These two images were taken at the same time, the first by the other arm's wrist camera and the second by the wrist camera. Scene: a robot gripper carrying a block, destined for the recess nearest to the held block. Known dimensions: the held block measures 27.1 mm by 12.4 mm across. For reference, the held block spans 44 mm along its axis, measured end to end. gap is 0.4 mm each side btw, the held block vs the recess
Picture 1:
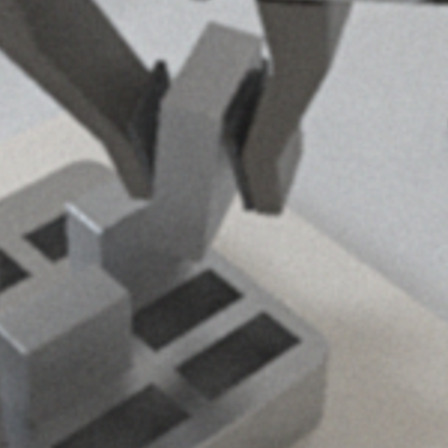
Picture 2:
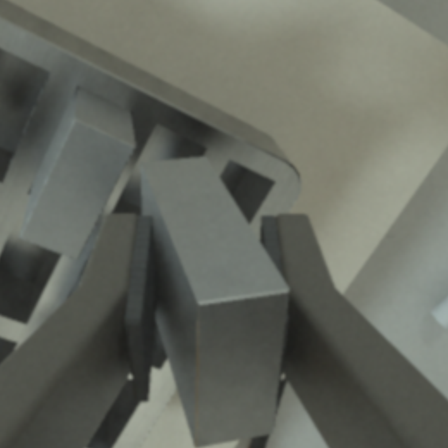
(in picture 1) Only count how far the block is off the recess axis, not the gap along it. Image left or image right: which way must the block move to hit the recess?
Image left

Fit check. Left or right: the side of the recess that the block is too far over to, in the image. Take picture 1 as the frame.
Right

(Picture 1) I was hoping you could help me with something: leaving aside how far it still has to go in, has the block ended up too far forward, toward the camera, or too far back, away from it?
back

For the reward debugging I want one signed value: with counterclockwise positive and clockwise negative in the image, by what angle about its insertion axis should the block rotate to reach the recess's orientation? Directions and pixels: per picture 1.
-28.6°

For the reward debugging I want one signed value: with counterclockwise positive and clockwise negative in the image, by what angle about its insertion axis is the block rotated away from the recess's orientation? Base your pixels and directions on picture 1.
28.6°

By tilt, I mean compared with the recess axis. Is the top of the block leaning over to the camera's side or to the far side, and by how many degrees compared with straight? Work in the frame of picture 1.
To the camera's side, 6.0 degrees.

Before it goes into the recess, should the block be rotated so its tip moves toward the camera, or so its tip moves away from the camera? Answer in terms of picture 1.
It should be rotated so its tip moves toward the camera.

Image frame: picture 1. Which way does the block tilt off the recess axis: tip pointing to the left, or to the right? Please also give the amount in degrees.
4.3° left

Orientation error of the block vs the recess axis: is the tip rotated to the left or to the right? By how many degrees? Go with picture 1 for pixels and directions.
4.3° left
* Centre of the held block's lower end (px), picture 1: (196, 214)
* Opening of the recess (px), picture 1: (183, 308)
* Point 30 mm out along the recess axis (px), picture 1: (183, 212)
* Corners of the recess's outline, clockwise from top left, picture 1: (118, 321), (209, 266), (246, 296), (155, 353)
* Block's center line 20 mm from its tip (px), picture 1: (204, 150)
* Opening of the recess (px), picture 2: (155, 187)
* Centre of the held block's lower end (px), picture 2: (173, 222)
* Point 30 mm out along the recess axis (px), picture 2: (167, 246)
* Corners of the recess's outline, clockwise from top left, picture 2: (156, 123), (207, 148), (153, 245), (104, 225)
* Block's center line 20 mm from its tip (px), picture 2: (198, 279)
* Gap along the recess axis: 2.7 cm
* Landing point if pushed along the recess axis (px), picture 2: (162, 172)
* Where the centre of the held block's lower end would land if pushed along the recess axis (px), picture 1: (195, 300)

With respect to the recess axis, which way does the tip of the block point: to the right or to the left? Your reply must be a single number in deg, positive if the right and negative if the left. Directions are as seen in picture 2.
-5.3

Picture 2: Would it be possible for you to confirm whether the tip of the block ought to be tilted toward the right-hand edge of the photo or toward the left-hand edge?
It ought to be tilted toward the right-hand edge.
